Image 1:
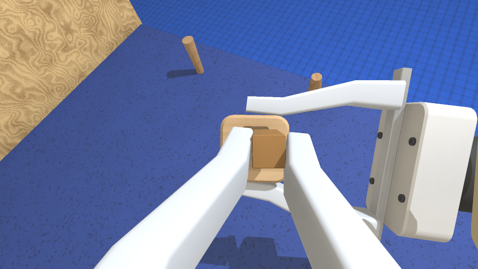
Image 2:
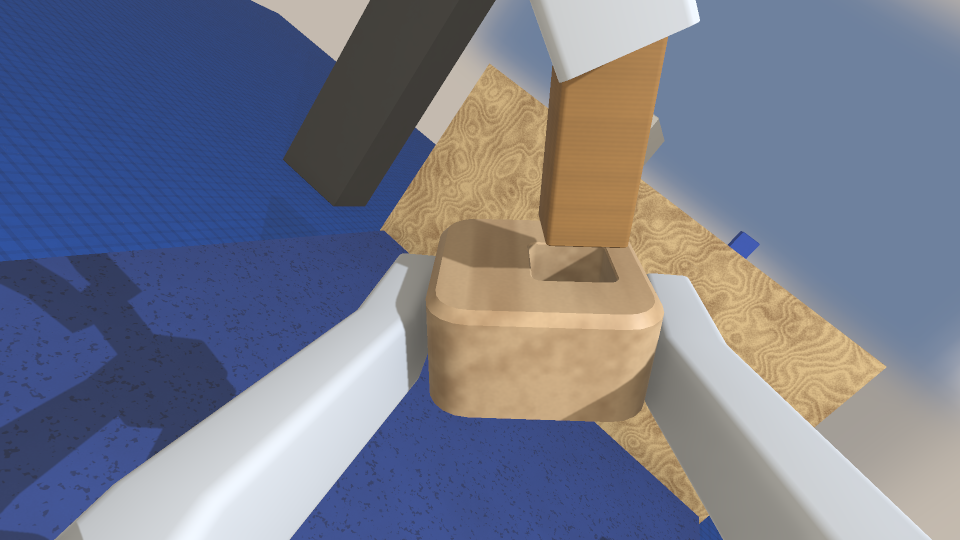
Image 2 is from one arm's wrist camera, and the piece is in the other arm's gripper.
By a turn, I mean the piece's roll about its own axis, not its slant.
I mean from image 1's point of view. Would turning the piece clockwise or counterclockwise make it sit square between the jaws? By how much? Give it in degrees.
6.0° clockwise

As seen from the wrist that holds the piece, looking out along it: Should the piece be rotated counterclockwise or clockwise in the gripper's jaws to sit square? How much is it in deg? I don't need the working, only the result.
6.0° clockwise

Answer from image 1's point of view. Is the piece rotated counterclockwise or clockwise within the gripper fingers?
counterclockwise

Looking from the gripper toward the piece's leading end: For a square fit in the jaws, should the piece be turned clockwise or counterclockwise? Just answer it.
clockwise
